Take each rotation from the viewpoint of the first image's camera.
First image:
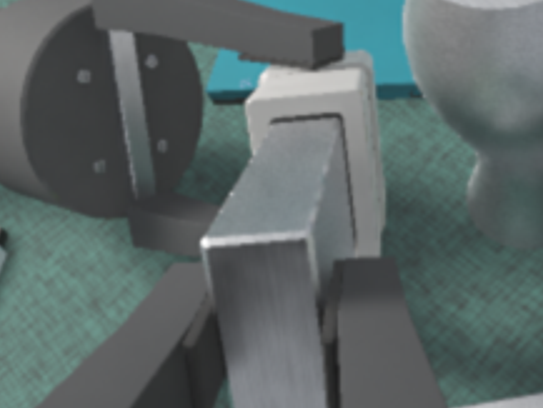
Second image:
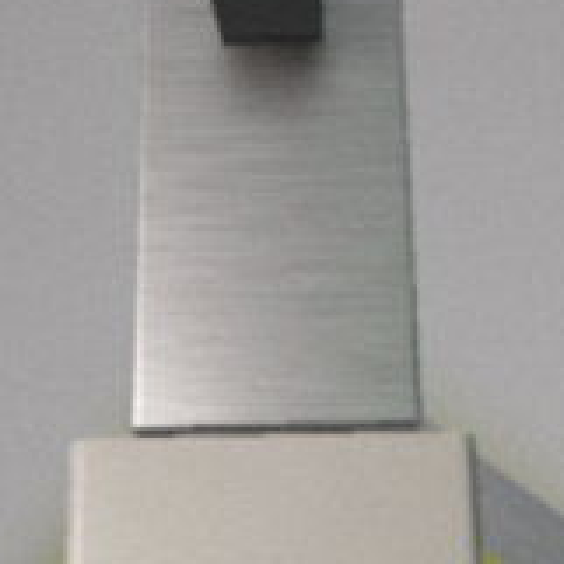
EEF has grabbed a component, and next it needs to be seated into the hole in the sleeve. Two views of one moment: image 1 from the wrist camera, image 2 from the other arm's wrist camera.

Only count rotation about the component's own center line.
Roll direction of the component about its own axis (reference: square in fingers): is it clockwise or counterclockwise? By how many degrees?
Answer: 3° counterclockwise

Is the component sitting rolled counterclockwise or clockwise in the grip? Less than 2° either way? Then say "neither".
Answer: Counterclockwise
